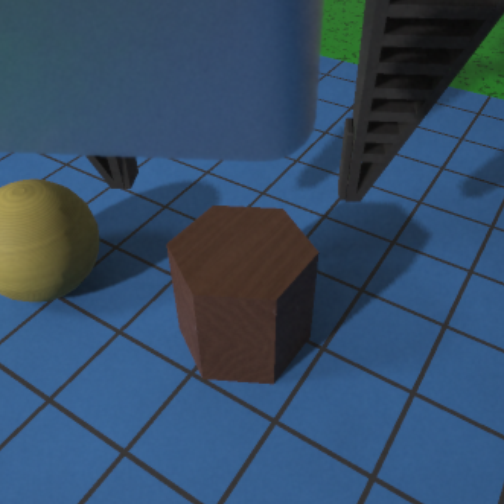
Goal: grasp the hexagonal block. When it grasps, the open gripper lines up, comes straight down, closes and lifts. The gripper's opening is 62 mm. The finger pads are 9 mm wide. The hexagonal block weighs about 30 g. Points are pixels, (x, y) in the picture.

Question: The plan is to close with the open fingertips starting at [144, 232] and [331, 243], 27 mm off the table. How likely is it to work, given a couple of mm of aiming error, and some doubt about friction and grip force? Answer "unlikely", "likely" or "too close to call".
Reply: too close to call
